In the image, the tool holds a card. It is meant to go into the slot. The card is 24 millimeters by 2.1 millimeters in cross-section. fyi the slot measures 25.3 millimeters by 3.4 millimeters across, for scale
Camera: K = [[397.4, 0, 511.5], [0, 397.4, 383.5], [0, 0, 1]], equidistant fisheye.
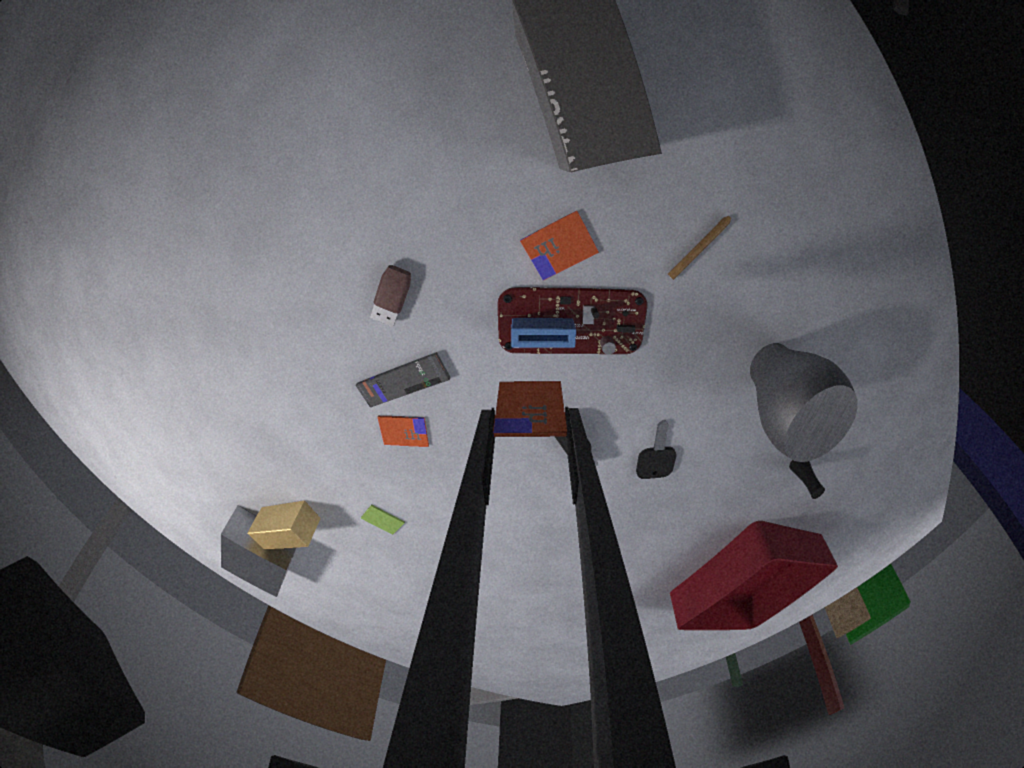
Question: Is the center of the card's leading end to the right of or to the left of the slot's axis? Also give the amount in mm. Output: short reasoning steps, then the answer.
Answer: Leading end at (530, 383), slot at (543, 338)
Gap along the axis ≈ 48.9 mm
Pushed straight in, it lands at (529, 330)
Its miss has a component of 14.0 px to the left
Scale that way ≈ 2.0 px/mm
Offset = 14.0 / 2.0 = 7.0 mm
=> 7.0 mm left
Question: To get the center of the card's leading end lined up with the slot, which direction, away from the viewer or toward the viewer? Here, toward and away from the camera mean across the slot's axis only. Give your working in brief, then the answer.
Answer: Leading end at (530, 383), slot at (543, 338)
Gap along the axis ≈ 48.9 mm
Pushed straight in, it lands at (529, 330)
Its miss has a component of 8.9 px toward the viewer
Scale that way ≈ 1.8 px/mm
Offset = 8.9 / 1.8 = 4.9 mm
=> away
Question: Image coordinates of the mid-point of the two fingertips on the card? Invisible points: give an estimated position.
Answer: (530, 417)
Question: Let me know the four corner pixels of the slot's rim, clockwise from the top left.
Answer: (518, 335), (568, 335), (568, 341), (518, 341)
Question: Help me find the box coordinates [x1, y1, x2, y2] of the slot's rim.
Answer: [518, 335, 568, 341]
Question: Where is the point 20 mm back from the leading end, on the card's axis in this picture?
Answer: (530, 413)
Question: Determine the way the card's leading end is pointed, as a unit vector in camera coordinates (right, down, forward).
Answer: [0.04, -0.53, 0.85]
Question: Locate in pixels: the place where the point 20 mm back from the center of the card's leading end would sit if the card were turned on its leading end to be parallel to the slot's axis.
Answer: (530, 413)
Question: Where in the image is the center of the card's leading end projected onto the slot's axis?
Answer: (548, 392)
